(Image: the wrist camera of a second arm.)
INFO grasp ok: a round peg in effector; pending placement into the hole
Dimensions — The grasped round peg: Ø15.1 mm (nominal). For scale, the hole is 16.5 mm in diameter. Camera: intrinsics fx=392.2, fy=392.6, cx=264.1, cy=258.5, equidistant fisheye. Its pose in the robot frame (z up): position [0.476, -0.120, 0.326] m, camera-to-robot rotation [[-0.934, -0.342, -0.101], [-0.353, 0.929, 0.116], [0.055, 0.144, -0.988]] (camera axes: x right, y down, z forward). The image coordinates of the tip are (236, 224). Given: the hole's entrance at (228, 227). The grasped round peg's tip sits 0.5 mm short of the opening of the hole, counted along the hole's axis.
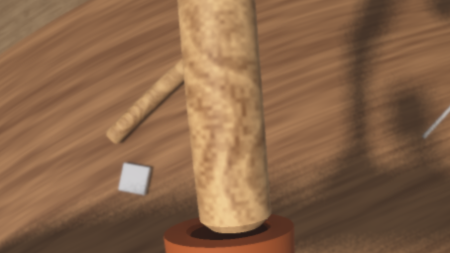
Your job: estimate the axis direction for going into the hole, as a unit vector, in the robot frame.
[-0.40, 0.89, -0.19]
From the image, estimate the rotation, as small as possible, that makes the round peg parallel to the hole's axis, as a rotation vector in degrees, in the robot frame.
[3, 1, -1]
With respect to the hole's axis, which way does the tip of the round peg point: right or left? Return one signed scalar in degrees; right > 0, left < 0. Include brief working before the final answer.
Tip at (236, 224)
30 mm back along its center line: (222, 80)
If it were straight, that would be at (226, 80)
The difference has a component of 4.0 px left
At about 5.07 px/mm, that's 4.0 / 5.07 = 0.8 mm
Its rear end leans asin(0.8 / 30) = 2° that way, so its tip points right
So: 2
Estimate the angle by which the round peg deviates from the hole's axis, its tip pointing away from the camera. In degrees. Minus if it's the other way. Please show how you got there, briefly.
If it were straight, the round peg would be seen about 76° from end-on
It's seen about 72° from end-on
Its rear end leans 76 - 72 = 4° toward the camera, so its tip points away from the camera
So: 4
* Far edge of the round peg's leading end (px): (235, 217)
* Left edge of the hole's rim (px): (190, 230)
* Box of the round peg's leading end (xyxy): [210, 216, 262, 233]
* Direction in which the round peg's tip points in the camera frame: [0.07, 0.92, 0.39]
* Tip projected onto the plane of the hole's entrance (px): (236, 226)
